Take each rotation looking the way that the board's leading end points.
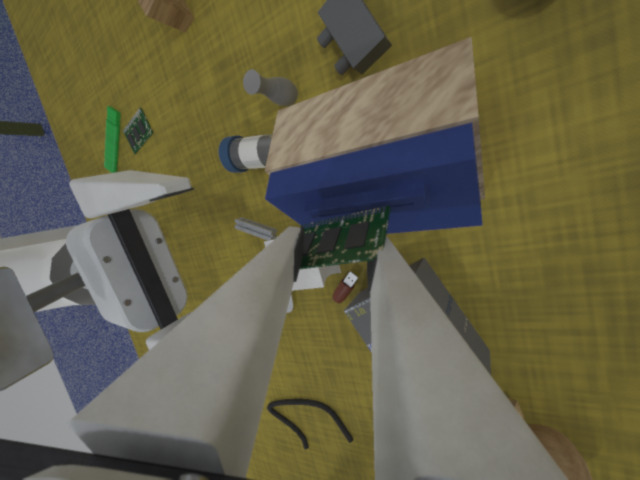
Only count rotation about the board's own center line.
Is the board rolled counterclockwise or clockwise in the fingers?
Counterclockwise
